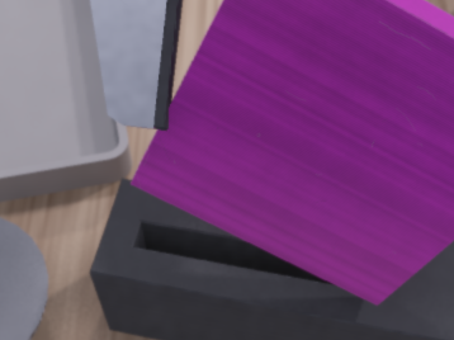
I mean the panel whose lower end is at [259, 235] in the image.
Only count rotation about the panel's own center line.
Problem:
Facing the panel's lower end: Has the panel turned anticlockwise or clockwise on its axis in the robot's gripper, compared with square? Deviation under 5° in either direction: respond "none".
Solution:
none

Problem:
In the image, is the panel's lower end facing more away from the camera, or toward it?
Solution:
away
